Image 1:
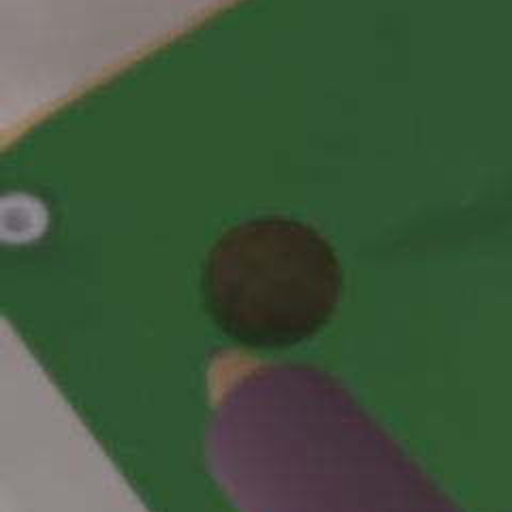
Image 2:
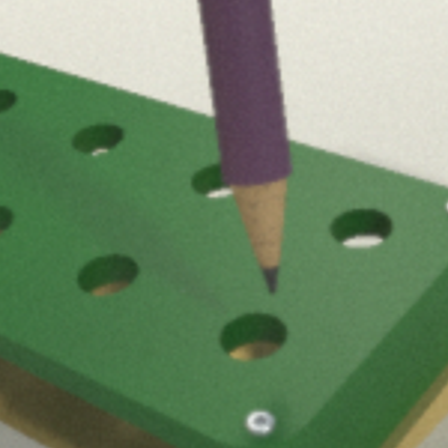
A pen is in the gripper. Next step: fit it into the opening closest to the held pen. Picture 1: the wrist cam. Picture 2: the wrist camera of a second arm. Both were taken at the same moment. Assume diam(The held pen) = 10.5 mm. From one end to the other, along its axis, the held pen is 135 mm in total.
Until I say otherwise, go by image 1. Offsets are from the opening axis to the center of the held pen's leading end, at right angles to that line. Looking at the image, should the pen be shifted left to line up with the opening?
No

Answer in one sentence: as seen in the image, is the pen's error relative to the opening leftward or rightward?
Its error is leftward.

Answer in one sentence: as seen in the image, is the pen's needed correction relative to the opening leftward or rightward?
Its needed correction is rightward.

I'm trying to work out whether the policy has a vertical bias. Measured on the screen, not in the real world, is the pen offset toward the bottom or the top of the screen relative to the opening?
Bottom

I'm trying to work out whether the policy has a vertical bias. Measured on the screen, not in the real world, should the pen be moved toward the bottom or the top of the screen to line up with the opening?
Top

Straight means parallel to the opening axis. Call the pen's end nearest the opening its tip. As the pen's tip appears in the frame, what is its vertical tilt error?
Tip tilted up

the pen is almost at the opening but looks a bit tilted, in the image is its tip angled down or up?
its tip is angled up.

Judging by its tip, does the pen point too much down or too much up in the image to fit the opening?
up

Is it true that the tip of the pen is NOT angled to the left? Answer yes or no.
no

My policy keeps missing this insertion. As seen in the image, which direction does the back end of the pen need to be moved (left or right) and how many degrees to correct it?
Left, 18 degrees
